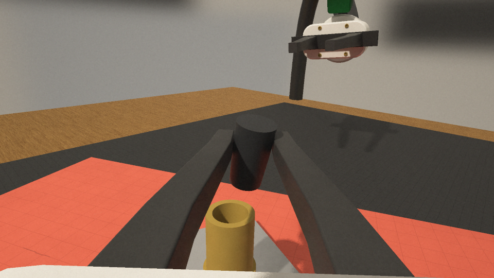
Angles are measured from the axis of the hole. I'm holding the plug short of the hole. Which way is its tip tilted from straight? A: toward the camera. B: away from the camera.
B
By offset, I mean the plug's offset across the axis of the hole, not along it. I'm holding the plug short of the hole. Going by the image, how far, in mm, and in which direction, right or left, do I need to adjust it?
8.1 mm, left
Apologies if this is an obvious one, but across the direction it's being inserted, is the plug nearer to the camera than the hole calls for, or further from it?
further
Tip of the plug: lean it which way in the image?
Right
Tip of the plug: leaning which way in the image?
Left
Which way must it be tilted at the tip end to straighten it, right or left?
right
